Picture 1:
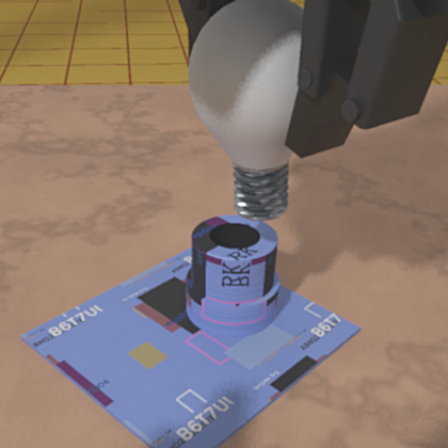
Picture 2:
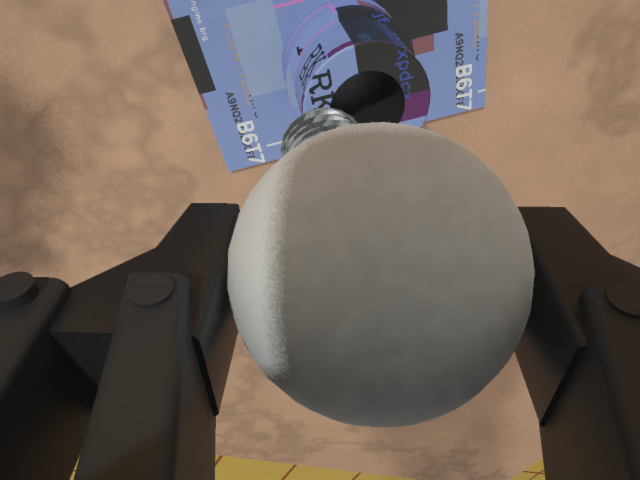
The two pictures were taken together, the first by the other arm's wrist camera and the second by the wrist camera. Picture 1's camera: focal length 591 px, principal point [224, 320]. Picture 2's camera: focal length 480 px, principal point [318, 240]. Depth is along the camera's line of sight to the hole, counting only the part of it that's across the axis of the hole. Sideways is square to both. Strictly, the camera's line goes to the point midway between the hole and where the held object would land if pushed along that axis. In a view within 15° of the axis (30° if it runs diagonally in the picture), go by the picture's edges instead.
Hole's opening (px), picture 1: [234, 235]
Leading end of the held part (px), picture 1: [260, 208]
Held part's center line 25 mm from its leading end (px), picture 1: [260, 129]
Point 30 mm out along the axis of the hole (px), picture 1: [238, 151]
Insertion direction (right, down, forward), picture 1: [-0.03, 0.78, 0.63]
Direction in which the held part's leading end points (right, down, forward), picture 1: [0.04, 0.77, 0.64]
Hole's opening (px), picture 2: [367, 109]
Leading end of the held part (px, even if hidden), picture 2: [321, 146]
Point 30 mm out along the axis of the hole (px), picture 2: [404, 179]
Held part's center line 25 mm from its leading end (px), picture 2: [350, 214]
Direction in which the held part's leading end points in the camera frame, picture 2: [-0.17, -0.58, 0.80]
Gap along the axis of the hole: 16.3 mm
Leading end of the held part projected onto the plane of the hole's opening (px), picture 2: [310, 111]
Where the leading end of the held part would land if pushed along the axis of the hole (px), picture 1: [257, 253]
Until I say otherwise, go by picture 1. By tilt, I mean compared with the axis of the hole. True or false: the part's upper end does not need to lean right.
false
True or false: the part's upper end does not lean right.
true
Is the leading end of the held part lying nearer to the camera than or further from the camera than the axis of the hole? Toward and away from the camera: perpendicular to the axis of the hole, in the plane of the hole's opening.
Nearer
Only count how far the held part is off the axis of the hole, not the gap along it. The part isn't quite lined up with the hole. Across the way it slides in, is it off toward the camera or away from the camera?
toward
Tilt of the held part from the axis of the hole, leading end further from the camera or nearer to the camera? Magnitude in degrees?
1° further
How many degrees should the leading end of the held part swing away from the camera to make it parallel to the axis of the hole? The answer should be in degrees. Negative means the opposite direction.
-1
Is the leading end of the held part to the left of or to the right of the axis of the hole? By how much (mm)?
7.9 mm right
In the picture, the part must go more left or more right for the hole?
More left
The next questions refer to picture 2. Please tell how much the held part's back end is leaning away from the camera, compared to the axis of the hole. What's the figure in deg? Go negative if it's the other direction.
-3
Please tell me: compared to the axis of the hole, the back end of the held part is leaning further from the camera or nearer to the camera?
Nearer
